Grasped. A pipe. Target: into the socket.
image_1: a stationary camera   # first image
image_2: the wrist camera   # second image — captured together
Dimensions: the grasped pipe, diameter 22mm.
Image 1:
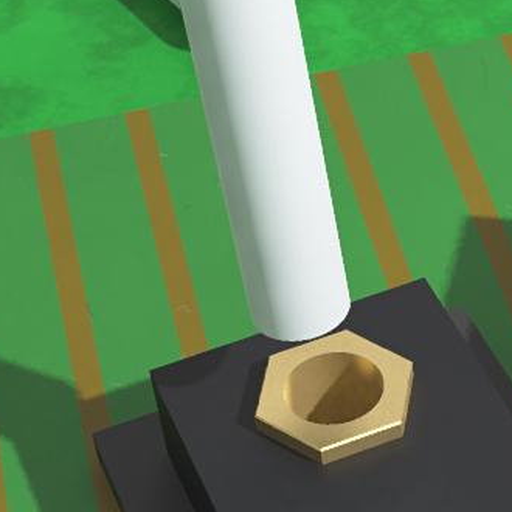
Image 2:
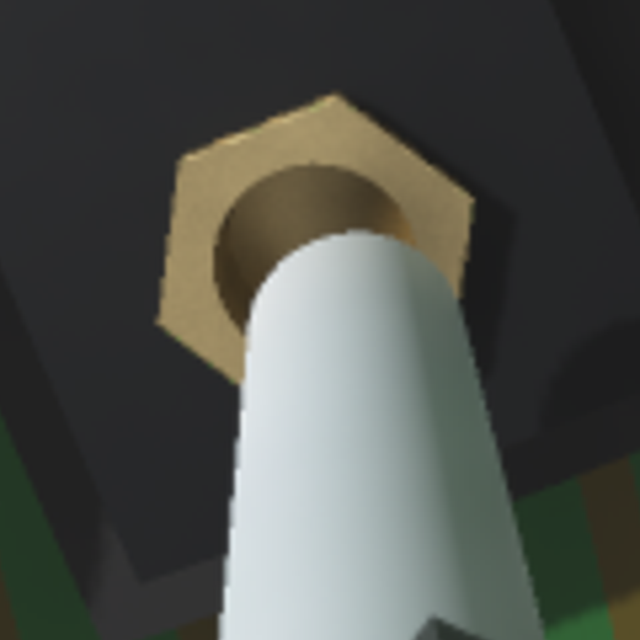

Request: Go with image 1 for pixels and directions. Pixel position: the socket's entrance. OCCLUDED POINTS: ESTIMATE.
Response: (333, 387)
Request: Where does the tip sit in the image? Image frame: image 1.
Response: (300, 307)
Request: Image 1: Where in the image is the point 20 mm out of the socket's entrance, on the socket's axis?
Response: (325, 324)
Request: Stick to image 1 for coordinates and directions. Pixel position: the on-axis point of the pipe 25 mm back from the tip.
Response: (282, 218)
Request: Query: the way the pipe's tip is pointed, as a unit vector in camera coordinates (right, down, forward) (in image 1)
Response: [0.12, 0.74, 0.66]
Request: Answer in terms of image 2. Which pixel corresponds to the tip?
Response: (356, 336)
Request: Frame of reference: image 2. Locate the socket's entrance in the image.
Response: (314, 264)
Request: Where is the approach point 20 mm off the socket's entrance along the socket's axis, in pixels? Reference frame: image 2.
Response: (305, 299)
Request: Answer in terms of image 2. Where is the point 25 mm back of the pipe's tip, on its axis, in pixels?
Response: (362, 408)
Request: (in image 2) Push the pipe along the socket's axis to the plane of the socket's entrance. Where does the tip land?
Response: (362, 294)
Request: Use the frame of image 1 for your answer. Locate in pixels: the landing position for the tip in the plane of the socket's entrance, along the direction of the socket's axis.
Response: (310, 378)
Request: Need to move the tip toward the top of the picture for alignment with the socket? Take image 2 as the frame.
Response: Yes
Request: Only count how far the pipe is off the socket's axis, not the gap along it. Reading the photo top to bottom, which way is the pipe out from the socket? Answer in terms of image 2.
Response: Toward the bottom
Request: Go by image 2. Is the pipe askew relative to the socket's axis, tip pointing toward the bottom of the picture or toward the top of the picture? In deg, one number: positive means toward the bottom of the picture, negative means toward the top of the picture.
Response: -3
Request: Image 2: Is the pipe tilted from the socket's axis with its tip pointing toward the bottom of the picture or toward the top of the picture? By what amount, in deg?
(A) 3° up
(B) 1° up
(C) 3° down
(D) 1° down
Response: A
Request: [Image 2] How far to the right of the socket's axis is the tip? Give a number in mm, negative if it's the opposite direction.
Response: 5.3
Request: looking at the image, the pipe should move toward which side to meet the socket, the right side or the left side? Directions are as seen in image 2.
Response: the left side
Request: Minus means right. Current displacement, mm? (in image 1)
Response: 4.8 mm
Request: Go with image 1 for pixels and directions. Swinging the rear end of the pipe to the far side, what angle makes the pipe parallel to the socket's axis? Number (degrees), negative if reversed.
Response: -4
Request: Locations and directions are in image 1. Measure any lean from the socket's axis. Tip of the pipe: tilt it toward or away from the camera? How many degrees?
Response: Away, 4°
